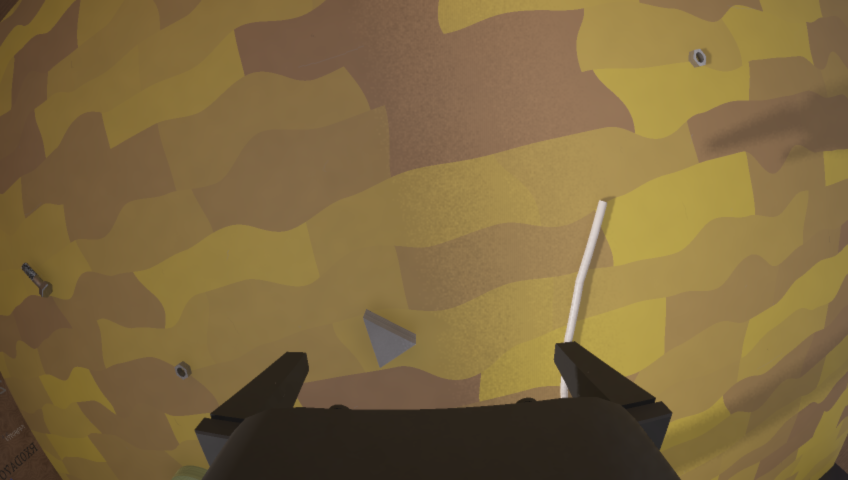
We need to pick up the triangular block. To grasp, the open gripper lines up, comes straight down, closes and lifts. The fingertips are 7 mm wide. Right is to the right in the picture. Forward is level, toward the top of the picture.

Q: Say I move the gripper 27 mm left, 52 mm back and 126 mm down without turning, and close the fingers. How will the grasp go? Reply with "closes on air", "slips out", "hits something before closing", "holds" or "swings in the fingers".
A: holds

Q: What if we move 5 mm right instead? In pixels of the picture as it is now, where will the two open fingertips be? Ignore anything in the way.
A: (323, 361) and (569, 350)

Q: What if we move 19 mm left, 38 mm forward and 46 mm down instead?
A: (288, 223) and (480, 215)

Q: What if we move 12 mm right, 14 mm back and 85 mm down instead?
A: (377, 307) and (522, 301)

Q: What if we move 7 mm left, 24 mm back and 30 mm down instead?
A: (318, 376) and (508, 371)

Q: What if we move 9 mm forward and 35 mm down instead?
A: (330, 297) and (529, 290)

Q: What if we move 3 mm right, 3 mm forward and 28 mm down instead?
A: (334, 318) and (540, 310)

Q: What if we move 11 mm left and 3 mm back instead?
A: (277, 365) and (520, 361)
